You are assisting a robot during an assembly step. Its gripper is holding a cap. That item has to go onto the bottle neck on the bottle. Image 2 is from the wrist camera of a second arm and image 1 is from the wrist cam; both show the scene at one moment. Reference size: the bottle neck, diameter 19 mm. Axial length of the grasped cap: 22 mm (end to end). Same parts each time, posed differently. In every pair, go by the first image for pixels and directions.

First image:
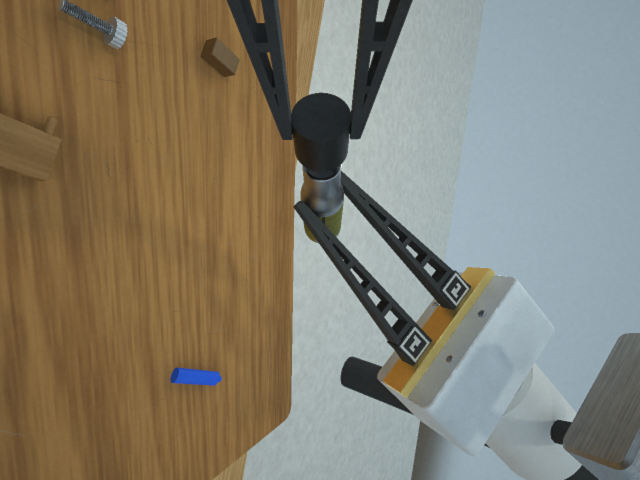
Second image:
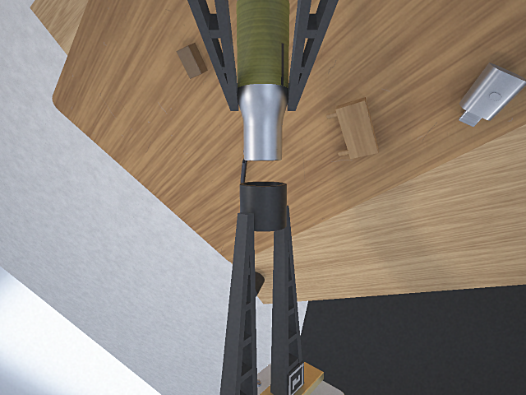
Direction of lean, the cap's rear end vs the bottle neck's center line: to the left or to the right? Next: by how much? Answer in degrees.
0°
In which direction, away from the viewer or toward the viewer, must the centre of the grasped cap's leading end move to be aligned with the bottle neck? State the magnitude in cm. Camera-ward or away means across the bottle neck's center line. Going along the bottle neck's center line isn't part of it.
0.00 cm
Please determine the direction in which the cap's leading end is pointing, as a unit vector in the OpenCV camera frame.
[0.01, 0.37, 0.93]

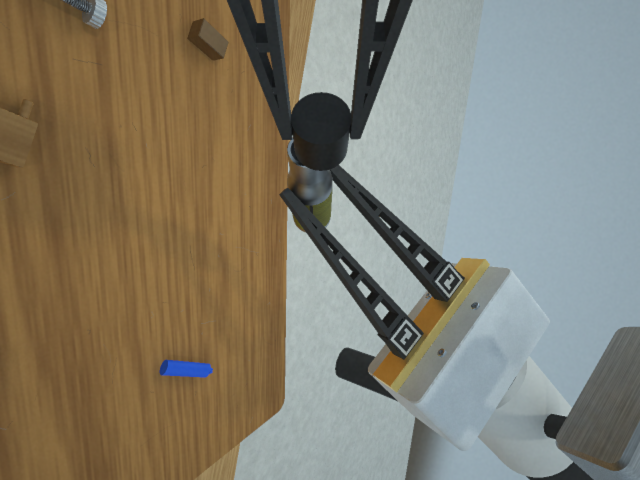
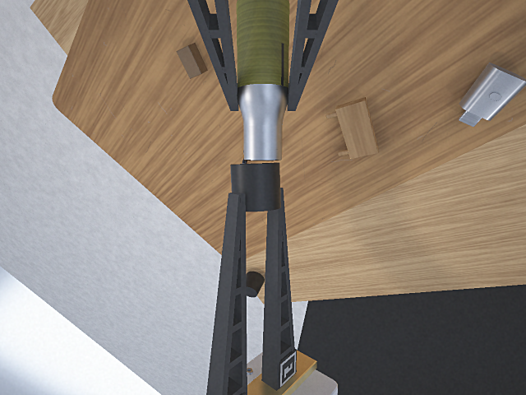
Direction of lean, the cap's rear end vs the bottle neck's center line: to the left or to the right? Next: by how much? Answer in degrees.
0°
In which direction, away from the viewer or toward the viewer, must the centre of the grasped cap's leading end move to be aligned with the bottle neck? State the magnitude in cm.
0.03 cm away
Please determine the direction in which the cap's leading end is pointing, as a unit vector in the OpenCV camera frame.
[0.00, 0.29, 0.96]

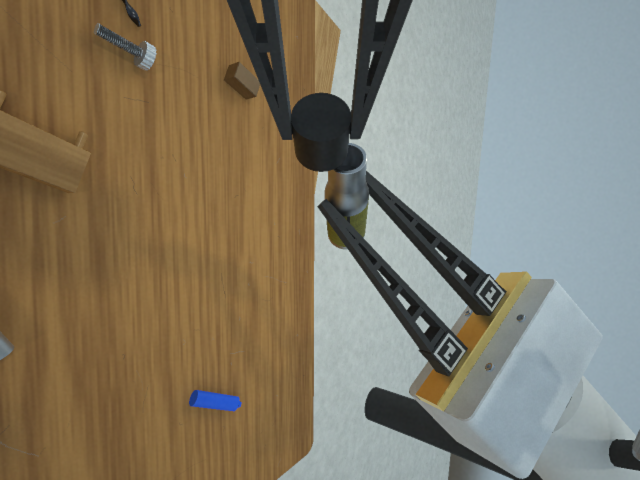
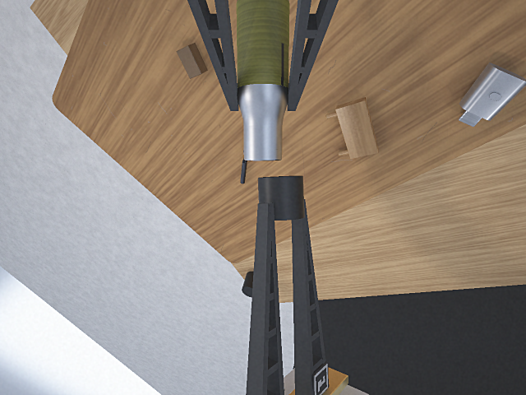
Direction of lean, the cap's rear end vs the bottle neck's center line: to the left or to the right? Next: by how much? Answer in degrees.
3° right
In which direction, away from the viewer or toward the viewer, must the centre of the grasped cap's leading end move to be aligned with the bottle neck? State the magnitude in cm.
0.20 cm away
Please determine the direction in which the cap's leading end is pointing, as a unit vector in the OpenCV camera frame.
[0.01, 0.37, 0.93]

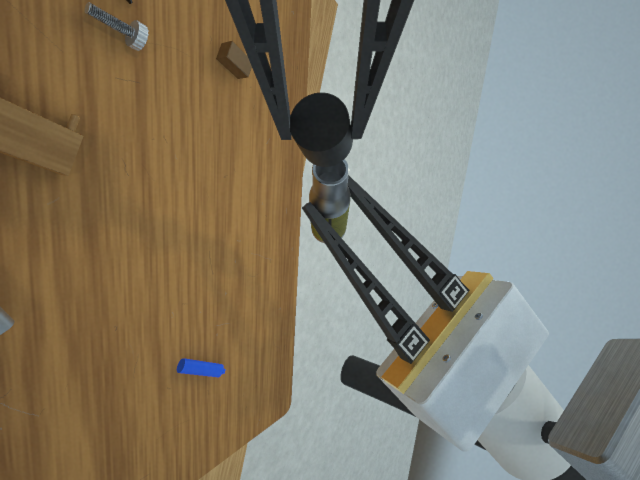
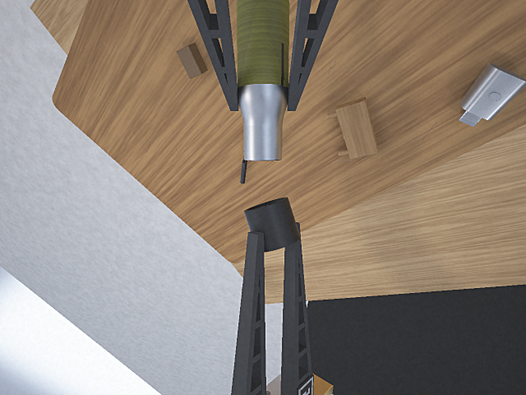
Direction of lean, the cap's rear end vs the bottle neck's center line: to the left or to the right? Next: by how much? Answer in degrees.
8° left
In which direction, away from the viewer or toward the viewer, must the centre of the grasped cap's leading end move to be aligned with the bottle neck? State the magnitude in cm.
0.01 cm toward
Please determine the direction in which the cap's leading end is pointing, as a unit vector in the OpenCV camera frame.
[0.15, 0.08, 0.99]

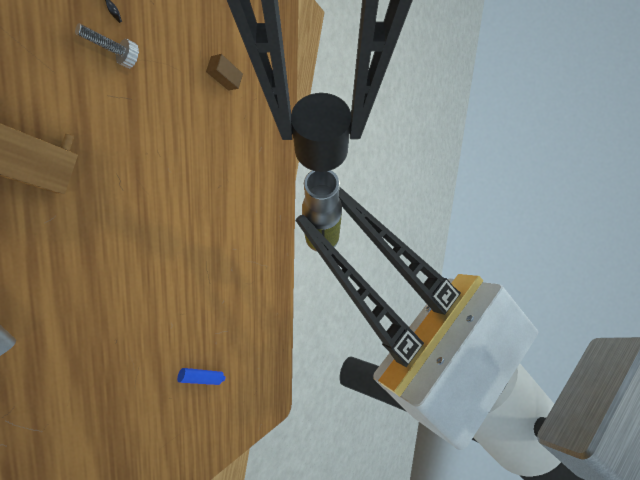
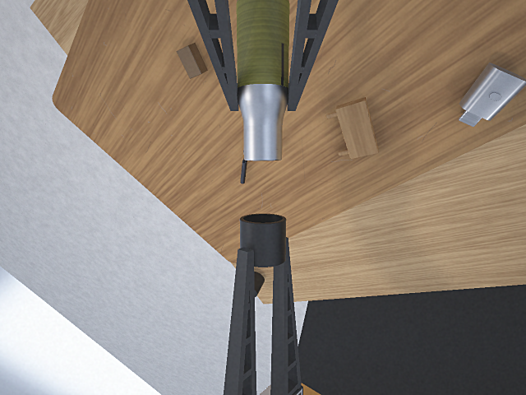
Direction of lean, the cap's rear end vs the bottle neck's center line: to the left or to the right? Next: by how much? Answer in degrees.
0°
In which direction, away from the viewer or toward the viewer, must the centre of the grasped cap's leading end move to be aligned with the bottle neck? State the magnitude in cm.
0.00 cm
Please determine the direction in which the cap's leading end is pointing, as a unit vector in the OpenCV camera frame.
[0.01, 0.37, 0.93]

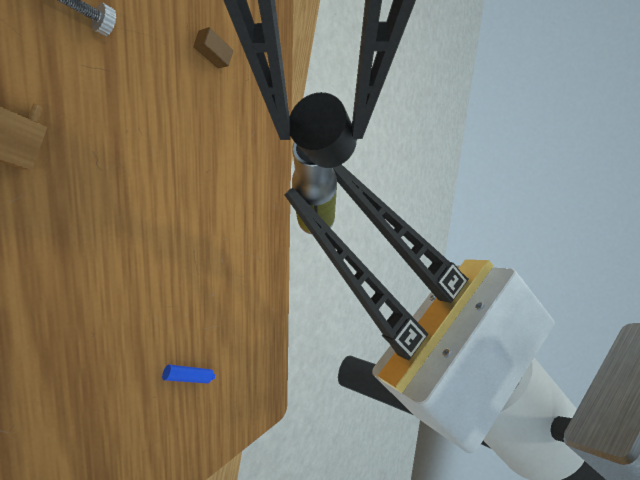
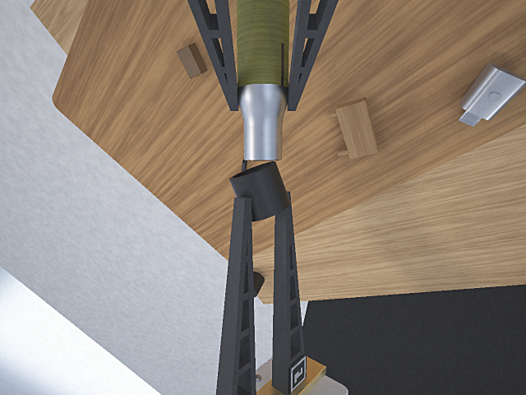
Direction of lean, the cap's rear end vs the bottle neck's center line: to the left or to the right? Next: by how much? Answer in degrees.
16° left
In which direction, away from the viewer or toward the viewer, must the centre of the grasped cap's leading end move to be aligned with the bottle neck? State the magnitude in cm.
0.03 cm away
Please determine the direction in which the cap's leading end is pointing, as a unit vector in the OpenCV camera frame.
[0.28, 0.14, 0.95]
